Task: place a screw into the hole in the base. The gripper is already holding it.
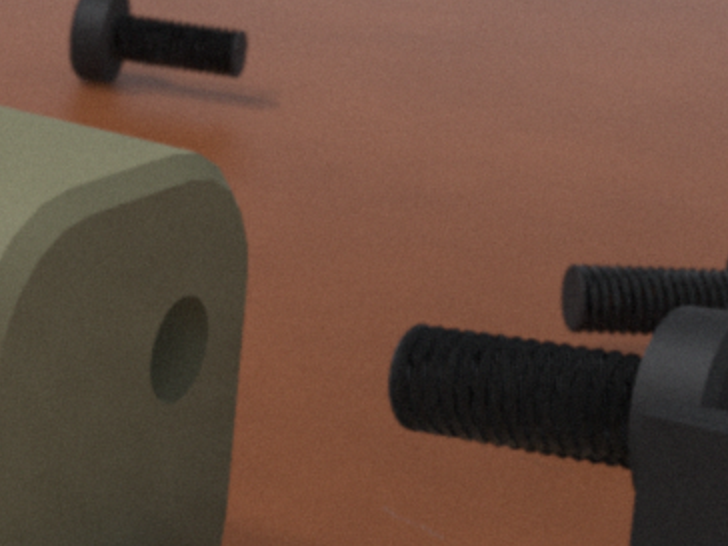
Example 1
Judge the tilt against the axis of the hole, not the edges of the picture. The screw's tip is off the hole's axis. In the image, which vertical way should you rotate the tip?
Up
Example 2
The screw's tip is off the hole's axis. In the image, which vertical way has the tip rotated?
Down
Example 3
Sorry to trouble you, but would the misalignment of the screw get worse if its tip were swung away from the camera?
Yes
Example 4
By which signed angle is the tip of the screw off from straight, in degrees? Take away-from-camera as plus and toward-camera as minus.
+7°
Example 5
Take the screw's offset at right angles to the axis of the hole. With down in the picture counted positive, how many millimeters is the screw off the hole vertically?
-2.8 mm
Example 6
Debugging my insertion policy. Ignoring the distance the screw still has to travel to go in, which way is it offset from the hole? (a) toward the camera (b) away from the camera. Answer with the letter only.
b
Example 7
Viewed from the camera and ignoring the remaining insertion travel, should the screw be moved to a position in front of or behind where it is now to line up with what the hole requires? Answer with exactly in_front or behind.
in_front
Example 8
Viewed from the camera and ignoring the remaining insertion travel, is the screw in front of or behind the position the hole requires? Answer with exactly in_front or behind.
behind
